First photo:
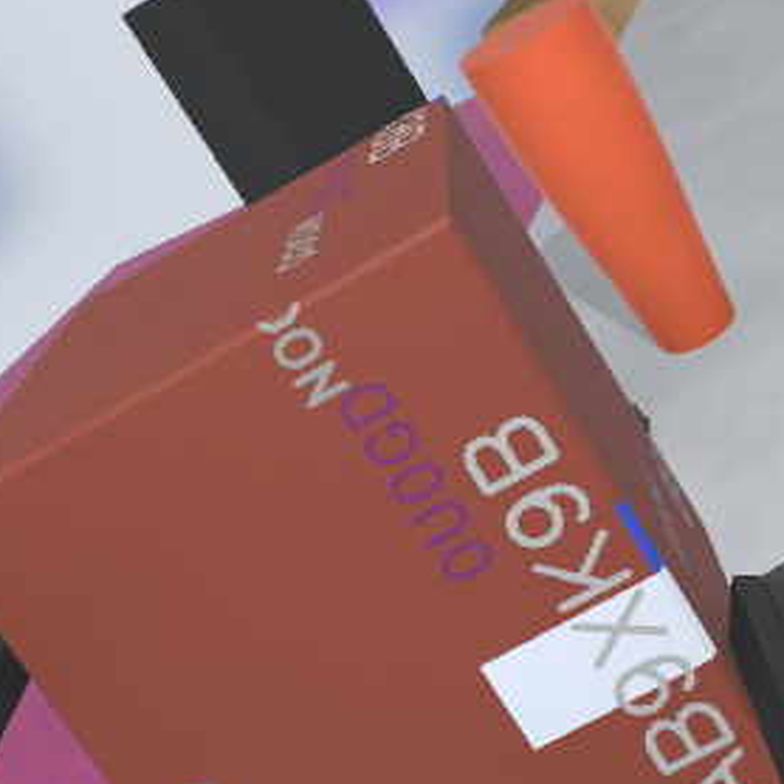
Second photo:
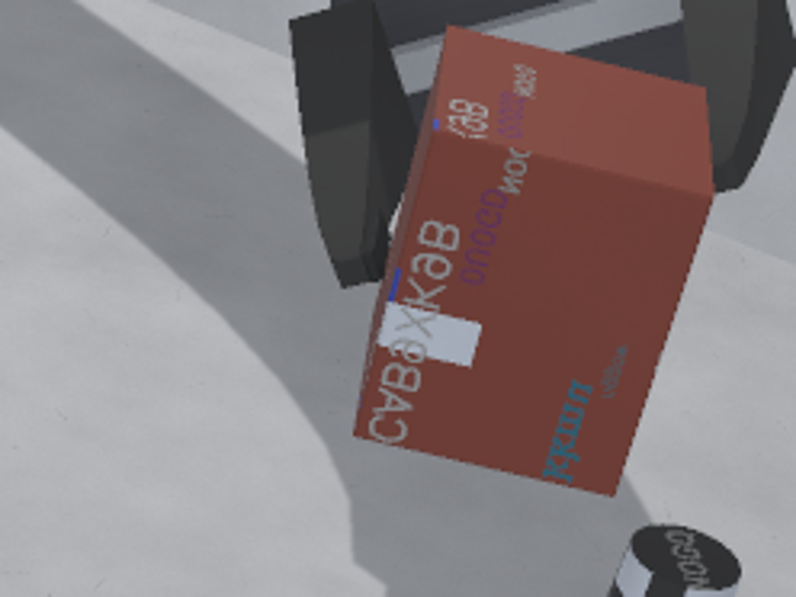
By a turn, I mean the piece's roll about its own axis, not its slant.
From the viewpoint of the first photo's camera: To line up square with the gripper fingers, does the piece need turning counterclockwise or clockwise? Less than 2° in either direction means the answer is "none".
clockwise

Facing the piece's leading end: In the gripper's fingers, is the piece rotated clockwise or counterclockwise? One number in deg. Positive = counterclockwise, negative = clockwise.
-31

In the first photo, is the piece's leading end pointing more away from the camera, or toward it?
away
